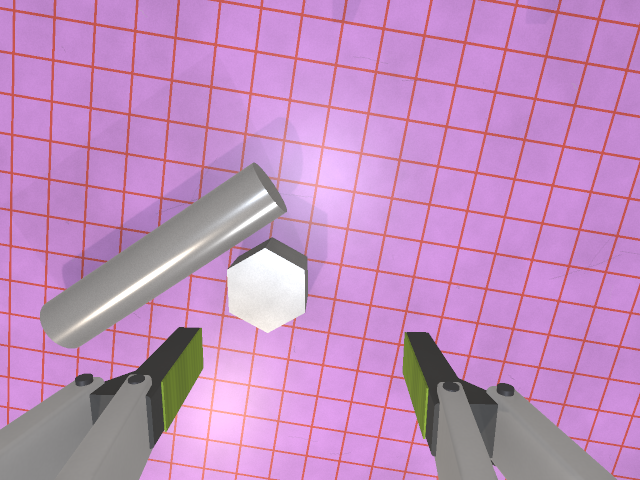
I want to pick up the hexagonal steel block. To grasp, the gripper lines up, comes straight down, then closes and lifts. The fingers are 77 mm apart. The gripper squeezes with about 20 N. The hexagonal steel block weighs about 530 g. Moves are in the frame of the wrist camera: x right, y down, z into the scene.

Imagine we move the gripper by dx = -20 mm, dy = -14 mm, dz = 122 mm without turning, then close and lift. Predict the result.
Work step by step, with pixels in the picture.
Open fingertips: [221, 281] and [337, 283]
Their height above the table: 17 mm
Way in: clear.
The fingers overlap it by 16 mm from their tips.
Width at the pads: 48 mm
Once gripped, the pads press on it head-on.
Weight: about 530 g
Center of mass: [270, 283], 2 mm horizontally from the middle of where it's gripped
The pads can hold that.
Answer: It's held firmly, and lifts cleanly.

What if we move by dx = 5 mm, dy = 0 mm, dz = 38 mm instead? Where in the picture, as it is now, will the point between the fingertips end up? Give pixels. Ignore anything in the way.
[315, 329]

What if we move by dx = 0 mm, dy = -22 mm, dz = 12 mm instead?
[303, 289]

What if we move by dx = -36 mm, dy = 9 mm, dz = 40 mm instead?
[229, 348]

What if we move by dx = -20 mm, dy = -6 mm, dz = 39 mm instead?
[262, 317]

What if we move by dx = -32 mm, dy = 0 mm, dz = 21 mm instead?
[230, 337]

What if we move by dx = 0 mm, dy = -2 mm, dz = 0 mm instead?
[302, 343]

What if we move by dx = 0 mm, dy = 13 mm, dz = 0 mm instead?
[302, 383]

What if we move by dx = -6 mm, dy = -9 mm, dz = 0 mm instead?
[287, 327]
